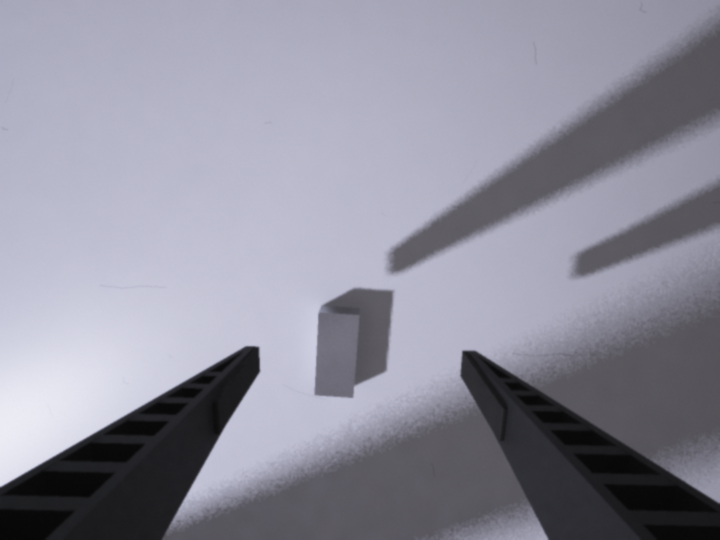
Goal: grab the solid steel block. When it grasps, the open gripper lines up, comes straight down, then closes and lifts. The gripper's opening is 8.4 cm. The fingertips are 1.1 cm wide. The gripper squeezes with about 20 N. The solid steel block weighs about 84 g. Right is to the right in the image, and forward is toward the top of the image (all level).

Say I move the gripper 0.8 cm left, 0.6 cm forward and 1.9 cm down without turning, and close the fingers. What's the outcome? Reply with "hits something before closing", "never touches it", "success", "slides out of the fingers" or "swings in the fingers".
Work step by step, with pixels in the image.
Open fingertips: [254, 328] and [431, 331]
Their height above the table: 2.0 cm
Way in: clear.
Between the pads: nothing. They close 0.9 cm short of it.
Answer: never touches it

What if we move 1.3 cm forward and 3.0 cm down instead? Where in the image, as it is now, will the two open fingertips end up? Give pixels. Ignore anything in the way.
[277, 306] and [444, 310]

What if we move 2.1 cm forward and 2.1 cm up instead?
[237, 331] and [483, 336]

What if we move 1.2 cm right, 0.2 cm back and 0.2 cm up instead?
[289, 364] and [492, 368]

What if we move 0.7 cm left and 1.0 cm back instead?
[244, 381] and [442, 385]

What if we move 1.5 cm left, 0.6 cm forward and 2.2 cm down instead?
[242, 325] and [415, 328]

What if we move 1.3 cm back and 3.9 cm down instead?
[283, 348] and [438, 351]
